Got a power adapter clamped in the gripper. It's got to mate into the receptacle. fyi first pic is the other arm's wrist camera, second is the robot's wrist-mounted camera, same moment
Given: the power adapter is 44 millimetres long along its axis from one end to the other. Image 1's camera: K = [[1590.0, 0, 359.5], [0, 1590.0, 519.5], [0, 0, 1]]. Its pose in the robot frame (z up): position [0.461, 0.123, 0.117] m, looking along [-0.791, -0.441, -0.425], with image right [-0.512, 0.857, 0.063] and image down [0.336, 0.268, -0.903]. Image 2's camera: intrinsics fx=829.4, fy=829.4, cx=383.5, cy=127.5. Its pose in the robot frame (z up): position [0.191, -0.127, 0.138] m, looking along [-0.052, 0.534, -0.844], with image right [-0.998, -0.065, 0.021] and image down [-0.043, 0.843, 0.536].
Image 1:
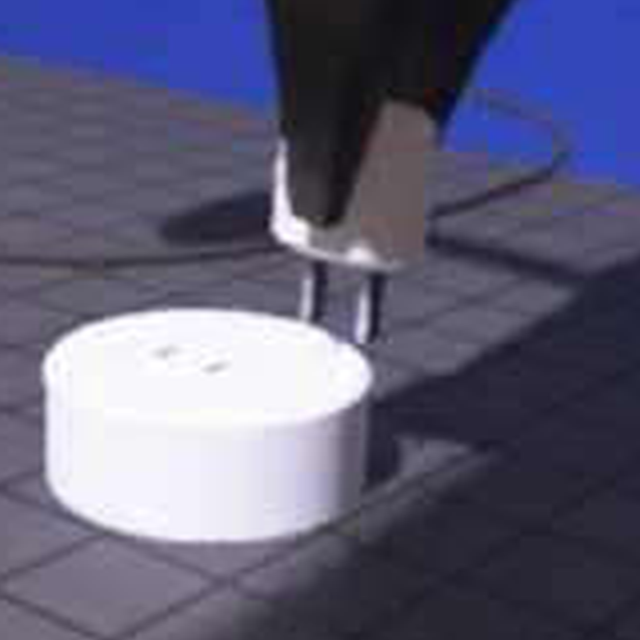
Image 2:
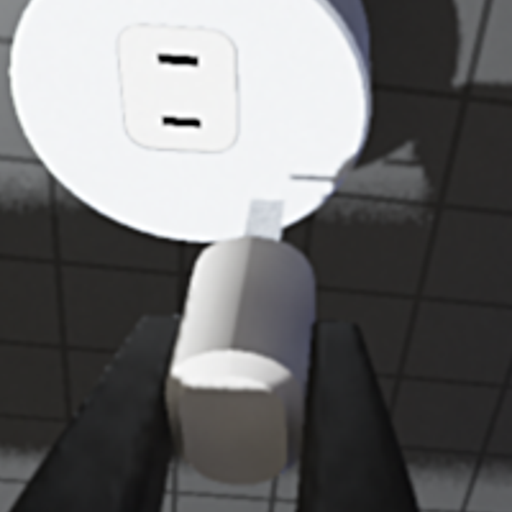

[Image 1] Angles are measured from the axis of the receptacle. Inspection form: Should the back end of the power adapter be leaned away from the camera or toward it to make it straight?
The back end should be leaned 2° away from the camera.
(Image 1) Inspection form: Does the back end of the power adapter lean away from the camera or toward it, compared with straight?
The back end leans 2° toward the camera.
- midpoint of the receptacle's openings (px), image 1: (190, 359)
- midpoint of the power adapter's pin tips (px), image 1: (340, 331)
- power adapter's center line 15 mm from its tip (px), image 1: (346, 258)
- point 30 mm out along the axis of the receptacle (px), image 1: (193, 209)
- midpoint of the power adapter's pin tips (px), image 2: (269, 227)
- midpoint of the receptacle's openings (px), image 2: (179, 91)
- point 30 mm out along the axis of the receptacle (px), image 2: (141, 193)
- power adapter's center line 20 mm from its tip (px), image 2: (255, 307)
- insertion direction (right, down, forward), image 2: [-0.02, -0.54, 0.84]
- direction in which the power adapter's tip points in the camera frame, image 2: [0.00, -0.57, 0.82]
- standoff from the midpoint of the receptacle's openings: 7.1 mm
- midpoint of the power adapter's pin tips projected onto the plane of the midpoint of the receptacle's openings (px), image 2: (272, 203)
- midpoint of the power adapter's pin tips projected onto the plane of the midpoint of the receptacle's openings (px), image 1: (338, 365)
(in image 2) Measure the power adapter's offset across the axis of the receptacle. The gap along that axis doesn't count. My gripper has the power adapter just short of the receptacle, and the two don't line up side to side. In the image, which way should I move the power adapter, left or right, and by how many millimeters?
Left, 21.4 mm
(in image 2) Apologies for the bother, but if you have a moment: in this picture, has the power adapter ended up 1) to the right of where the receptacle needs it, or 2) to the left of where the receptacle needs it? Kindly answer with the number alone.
1
